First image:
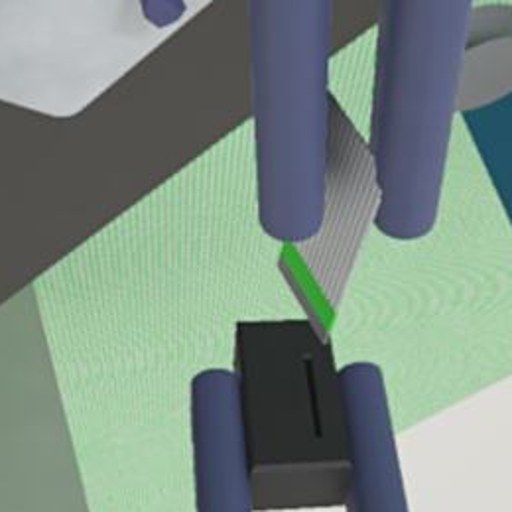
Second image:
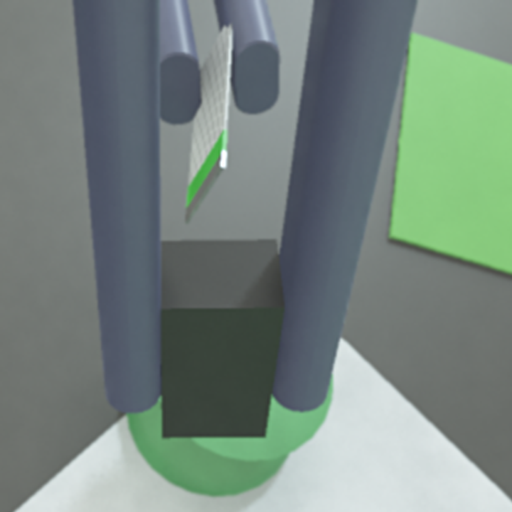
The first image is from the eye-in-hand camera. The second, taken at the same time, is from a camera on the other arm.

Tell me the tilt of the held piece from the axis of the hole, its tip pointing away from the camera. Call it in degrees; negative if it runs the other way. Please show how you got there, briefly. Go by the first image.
If it were straight, the held piece would be seen about 38° from end-on
It's seen about 35° from end-on
Its tail end leans 38 - 35 = 3° toward the camera, so its tip points away from the camera
Answer: 3
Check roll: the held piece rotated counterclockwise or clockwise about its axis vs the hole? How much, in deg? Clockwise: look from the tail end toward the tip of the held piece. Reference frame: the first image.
22 degrees counterclockwise
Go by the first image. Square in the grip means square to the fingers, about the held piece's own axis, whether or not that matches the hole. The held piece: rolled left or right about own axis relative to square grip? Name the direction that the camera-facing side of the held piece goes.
right
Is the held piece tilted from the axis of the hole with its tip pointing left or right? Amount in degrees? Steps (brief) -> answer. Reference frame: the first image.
Tip at (300, 303)
30 mm back along its center line: (336, 197)
If it were straight, that would be at (317, 183)
The difference has a component of 20.9 px right
At about 6.53 px/mm, that's 20.9 / 6.53 = 3.2 mm
Its tail end leans asin(3.2 / 30) = 6° that way, so its tip points left
Answer: 6 degrees left
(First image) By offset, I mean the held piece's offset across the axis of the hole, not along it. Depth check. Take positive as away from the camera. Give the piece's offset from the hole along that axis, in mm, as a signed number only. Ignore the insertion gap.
-0.7
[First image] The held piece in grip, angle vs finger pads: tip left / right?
left
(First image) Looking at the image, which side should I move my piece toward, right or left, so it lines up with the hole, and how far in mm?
Right, 4.7 mm
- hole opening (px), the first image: (312, 395)
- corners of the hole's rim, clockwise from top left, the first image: (304, 356), (310, 356), (322, 435), (315, 435)
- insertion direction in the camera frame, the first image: [-0.07, 0.66, 0.75]
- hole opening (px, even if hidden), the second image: (236, 301)
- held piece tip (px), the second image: (204, 196)
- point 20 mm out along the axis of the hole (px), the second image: (230, 223)
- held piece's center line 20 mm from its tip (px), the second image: (209, 124)
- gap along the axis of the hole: 28.3 mm
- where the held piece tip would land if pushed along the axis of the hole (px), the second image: (209, 303)
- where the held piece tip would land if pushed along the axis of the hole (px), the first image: (288, 394)
